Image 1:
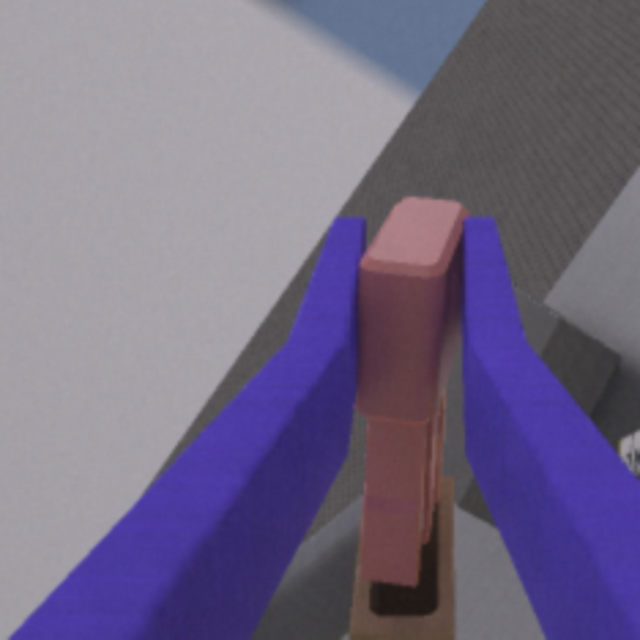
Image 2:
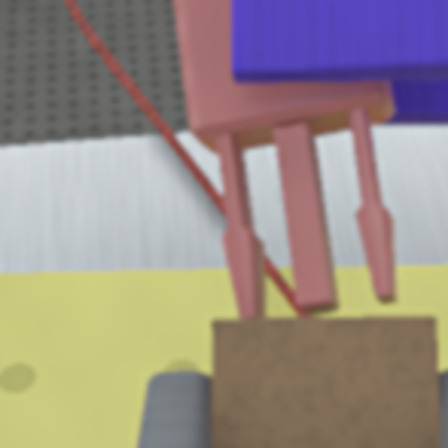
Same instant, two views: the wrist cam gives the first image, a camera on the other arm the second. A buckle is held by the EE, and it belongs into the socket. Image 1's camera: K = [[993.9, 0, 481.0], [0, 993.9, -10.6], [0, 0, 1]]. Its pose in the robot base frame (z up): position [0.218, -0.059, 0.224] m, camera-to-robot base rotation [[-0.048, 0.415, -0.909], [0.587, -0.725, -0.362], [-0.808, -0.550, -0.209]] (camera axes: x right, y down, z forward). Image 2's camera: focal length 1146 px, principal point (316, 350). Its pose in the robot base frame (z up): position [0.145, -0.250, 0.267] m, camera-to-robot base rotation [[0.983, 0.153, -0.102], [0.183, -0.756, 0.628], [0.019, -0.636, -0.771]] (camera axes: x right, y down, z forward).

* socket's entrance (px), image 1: (406, 545)
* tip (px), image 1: (402, 533)
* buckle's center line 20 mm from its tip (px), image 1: (410, 388)
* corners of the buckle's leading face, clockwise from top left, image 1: (390, 487), (440, 494), (416, 586), (359, 578)
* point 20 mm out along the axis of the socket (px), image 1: (407, 411)
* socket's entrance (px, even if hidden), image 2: (324, 322)
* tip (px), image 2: (319, 310)
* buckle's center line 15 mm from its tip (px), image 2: (302, 186)
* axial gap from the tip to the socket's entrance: 0.13 cm
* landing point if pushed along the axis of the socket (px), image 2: (319, 322)
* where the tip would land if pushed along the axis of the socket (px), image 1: (402, 542)
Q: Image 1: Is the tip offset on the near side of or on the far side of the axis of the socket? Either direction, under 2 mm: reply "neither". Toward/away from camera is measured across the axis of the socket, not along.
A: neither
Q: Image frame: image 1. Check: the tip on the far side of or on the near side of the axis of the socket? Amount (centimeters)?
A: 0.05 cm to the far side
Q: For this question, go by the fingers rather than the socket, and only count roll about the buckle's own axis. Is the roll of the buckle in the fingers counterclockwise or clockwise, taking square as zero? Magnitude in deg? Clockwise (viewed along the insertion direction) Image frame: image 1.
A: 9 degrees clockwise
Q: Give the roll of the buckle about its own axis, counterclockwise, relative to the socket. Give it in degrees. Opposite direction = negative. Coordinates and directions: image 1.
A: -10
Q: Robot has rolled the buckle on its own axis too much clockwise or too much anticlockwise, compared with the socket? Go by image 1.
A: clockwise
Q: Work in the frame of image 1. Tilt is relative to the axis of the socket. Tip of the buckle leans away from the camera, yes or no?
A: No
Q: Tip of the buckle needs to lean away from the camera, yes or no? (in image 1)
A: Yes
